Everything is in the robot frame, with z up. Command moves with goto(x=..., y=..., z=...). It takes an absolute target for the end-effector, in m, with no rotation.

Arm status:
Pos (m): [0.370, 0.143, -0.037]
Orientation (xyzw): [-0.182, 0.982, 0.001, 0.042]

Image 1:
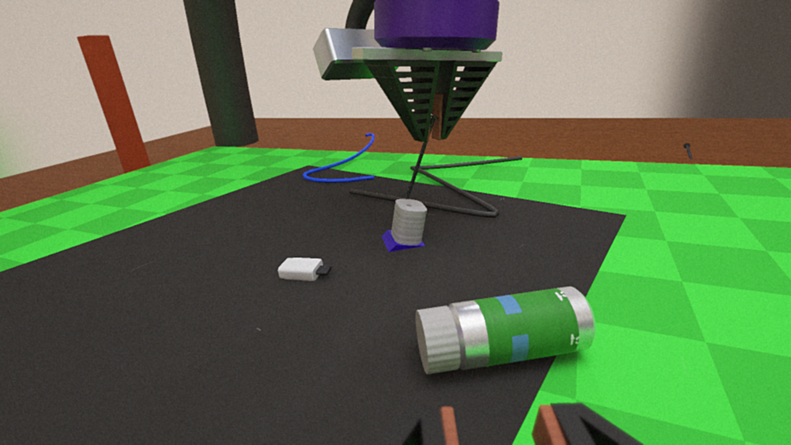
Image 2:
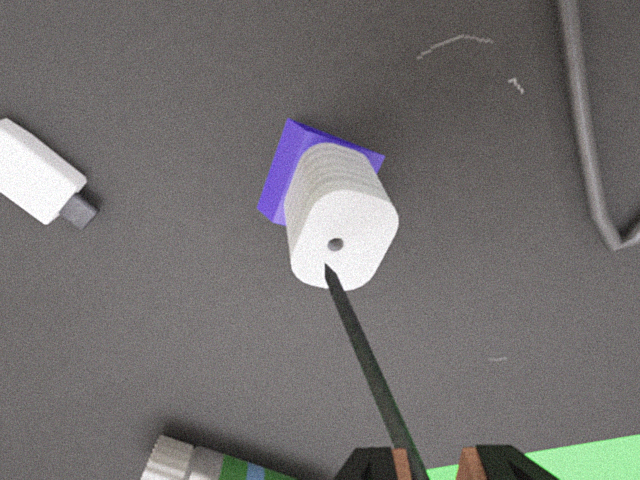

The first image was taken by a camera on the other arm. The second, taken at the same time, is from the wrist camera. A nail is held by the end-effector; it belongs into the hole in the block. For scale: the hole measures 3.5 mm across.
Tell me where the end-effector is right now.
[0.370, 0.143, -0.037]
